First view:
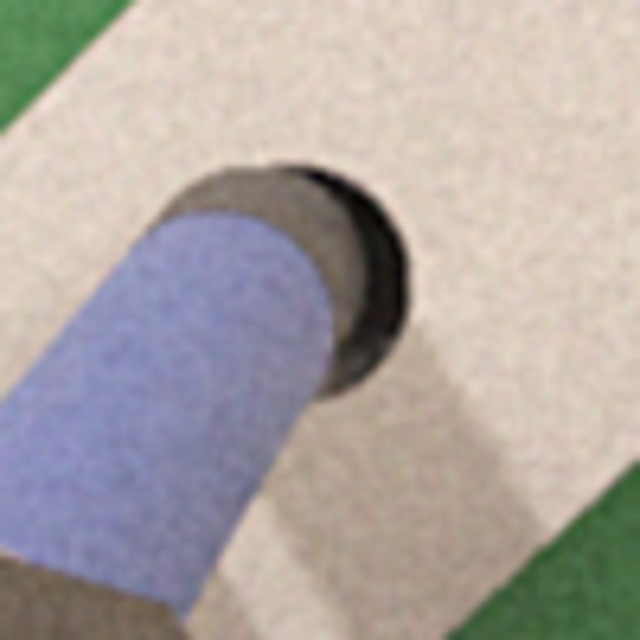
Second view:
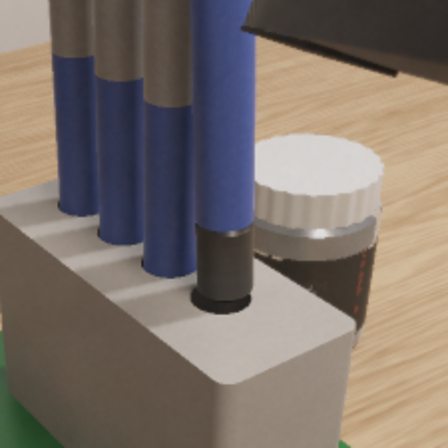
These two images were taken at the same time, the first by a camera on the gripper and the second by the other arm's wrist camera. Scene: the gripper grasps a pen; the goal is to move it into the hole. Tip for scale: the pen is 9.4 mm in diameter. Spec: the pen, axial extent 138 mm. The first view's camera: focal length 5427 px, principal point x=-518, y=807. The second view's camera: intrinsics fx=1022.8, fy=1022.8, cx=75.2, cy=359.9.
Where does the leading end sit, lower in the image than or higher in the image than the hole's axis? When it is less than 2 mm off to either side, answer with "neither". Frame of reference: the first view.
neither

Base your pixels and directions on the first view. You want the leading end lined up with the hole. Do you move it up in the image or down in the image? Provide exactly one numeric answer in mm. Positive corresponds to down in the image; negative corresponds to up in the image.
0.6

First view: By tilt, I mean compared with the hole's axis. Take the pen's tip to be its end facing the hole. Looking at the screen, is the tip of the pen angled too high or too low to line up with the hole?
Too high

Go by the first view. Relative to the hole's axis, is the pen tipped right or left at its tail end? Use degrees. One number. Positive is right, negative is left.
-1

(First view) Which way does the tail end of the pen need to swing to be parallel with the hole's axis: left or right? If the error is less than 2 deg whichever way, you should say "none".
none
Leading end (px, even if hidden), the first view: x=254, y=272
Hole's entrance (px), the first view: x=290, y=285
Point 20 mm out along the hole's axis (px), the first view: x=242, y=345
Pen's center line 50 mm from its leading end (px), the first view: x=83, y=518
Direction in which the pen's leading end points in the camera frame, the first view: [0.25, -0.26, 0.93]
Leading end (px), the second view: x=225, y=291
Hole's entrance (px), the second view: x=220, y=297
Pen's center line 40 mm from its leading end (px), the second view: x=223, y=58
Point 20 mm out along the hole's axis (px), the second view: x=226, y=190
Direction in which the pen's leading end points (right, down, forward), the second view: [0.09, 0.82, 0.57]
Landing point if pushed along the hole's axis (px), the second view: x=225, y=293
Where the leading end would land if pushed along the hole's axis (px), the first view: x=255, y=271
